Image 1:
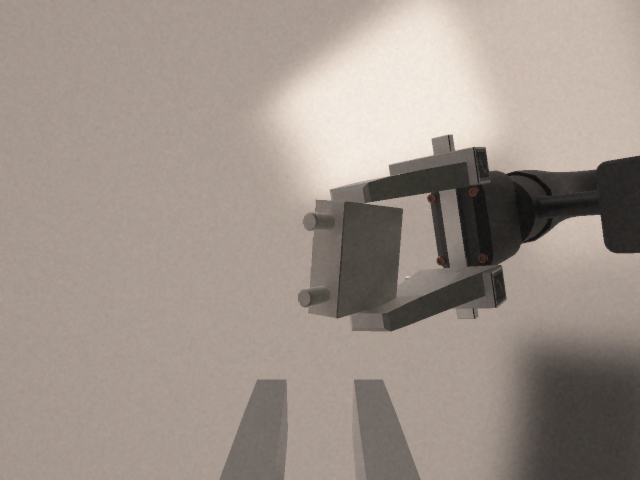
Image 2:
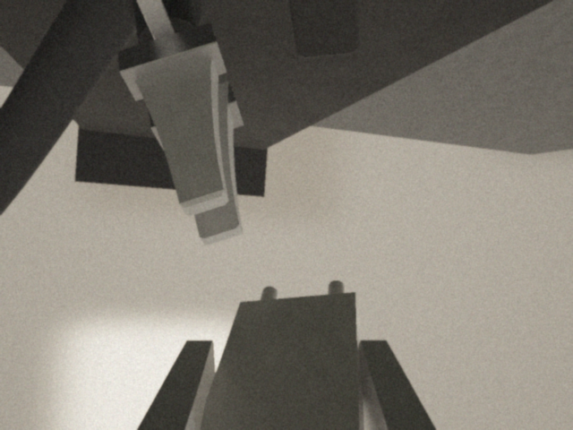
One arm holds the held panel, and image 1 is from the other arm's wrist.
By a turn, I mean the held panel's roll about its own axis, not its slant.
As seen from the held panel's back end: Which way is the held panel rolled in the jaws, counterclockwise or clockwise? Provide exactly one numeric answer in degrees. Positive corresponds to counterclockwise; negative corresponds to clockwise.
+11
